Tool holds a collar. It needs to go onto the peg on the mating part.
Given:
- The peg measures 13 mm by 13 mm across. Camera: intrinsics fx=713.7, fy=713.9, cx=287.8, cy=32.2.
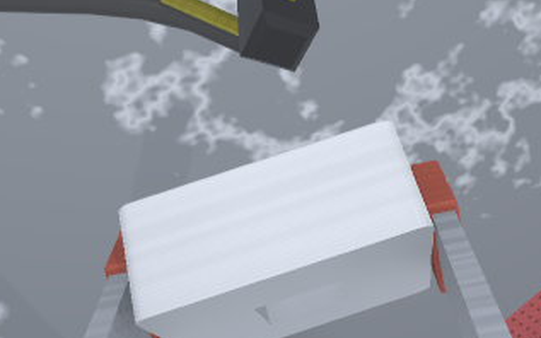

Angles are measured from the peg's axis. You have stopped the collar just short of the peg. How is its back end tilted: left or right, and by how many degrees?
Right, 10°
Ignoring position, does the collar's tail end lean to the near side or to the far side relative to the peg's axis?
Far side
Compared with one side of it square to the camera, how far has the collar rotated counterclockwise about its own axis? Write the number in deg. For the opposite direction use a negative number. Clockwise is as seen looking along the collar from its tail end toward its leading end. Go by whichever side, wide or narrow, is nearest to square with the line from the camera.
4
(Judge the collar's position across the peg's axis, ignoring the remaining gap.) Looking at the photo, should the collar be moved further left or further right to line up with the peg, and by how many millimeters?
Further right, 3.5 mm
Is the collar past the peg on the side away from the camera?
Yes
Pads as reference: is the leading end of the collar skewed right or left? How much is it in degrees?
Left, 7 degrees
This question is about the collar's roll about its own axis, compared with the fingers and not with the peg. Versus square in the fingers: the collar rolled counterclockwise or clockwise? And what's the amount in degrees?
0 degrees
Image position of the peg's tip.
[279, 48]
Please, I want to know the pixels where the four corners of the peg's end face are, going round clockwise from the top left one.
[268, 25], [308, 38], [290, 69], [252, 58]
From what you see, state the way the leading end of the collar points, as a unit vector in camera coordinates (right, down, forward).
[-0.27, -0.80, 0.53]
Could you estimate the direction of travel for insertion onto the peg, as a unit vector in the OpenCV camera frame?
[-0.08, -0.60, 0.79]
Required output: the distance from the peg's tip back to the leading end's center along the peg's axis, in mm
35.1 mm
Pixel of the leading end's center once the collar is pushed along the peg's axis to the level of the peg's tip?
[266, 76]
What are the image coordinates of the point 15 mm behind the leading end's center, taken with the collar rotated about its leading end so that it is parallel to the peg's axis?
[283, 280]
